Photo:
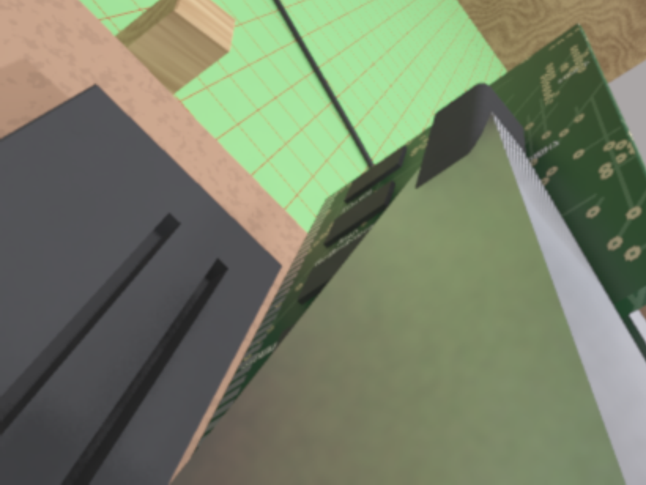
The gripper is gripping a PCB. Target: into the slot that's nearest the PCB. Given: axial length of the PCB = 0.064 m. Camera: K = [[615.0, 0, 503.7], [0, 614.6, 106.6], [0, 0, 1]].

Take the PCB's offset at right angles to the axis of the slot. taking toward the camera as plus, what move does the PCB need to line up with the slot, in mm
-0.9 mm
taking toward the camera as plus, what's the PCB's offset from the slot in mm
+0.9 mm
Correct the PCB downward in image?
No
